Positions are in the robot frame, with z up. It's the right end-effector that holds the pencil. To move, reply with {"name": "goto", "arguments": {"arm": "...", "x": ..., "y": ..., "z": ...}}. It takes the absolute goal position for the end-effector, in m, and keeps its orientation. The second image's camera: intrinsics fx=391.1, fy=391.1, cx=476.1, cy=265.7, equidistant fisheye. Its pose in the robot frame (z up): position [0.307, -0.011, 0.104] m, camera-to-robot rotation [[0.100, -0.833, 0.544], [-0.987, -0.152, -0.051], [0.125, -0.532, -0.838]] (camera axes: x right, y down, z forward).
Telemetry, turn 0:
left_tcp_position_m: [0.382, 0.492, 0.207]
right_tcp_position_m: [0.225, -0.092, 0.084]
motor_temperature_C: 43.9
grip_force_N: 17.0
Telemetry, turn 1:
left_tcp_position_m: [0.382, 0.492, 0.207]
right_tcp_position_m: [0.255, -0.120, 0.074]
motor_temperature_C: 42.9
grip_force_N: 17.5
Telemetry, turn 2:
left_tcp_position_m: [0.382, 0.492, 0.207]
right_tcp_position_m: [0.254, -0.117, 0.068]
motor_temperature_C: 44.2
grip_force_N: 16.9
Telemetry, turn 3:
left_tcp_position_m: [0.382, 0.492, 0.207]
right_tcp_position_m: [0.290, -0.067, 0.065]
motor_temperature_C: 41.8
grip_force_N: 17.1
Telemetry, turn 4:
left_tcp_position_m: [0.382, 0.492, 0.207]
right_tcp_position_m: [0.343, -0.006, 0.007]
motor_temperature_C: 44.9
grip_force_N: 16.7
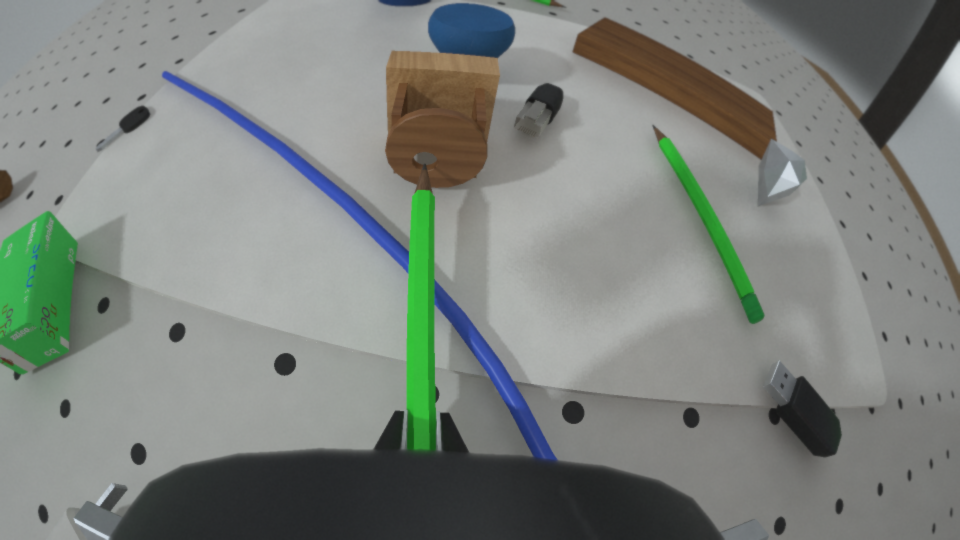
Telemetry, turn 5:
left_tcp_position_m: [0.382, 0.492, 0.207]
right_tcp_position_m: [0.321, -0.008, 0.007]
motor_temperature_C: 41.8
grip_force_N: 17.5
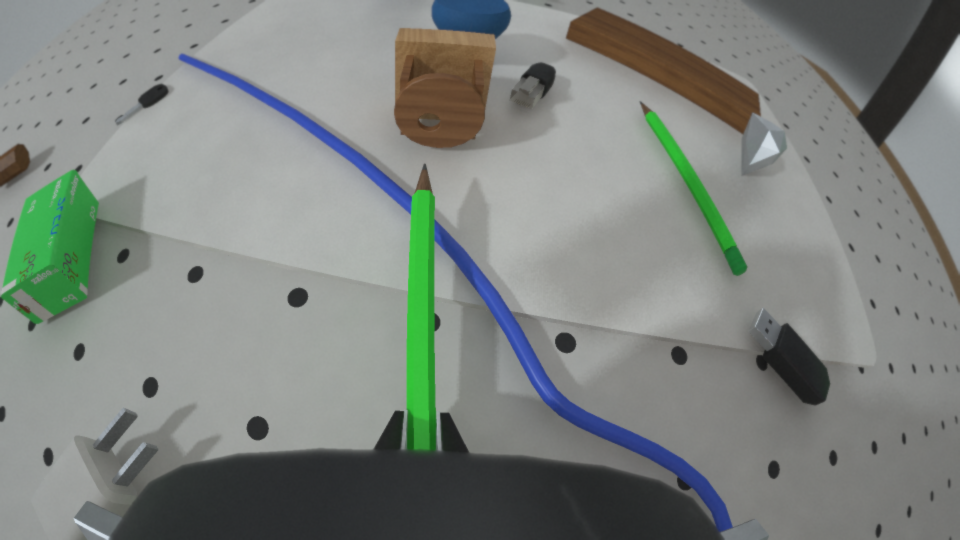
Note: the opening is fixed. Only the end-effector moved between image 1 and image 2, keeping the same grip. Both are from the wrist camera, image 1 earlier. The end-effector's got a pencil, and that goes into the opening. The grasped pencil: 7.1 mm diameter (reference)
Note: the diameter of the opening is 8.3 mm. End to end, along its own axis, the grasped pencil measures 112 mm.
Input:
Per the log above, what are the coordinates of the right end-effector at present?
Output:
[0.321, -0.008, 0.007]
